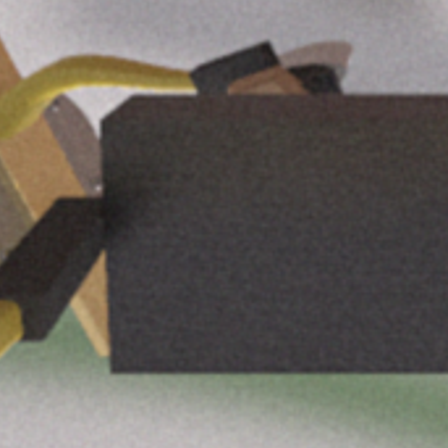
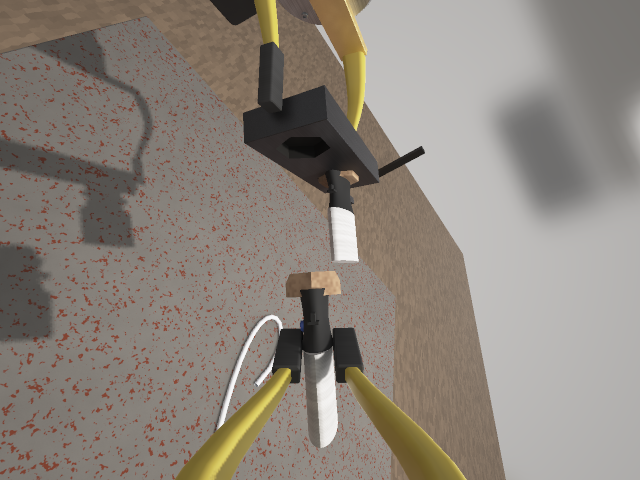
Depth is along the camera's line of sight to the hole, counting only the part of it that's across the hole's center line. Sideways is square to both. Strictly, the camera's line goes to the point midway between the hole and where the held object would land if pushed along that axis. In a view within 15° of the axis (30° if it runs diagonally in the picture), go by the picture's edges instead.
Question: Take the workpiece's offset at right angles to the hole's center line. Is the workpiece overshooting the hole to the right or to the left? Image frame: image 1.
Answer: left
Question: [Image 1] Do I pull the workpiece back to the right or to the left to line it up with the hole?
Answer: right
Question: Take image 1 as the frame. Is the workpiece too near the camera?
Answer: No
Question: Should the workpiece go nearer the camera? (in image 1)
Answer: Yes
